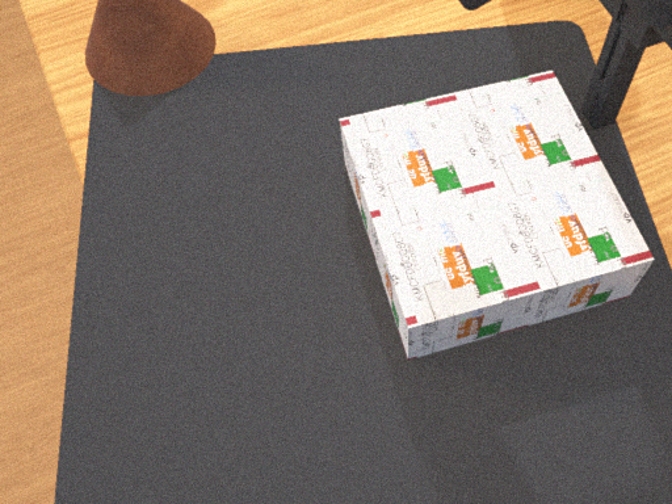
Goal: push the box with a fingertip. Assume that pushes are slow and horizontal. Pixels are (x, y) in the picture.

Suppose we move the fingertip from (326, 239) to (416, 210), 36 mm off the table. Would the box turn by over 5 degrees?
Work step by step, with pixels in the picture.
In the picture, it goes mostly right.
The center of mass is at (483, 207). Projected to the push's height, it's at (487, 190).
The push's line passes through the center of mass.
Pushing right, through the center of mass, slides it with almost no turn.
Answer: No.
